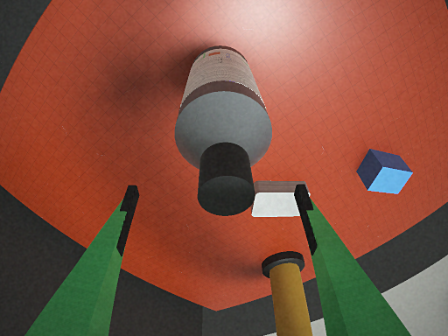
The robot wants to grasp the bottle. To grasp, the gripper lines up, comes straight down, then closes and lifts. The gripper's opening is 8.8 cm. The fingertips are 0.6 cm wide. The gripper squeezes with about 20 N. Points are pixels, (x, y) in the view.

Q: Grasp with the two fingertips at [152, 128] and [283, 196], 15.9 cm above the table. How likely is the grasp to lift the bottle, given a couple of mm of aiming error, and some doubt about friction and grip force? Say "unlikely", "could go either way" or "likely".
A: likely
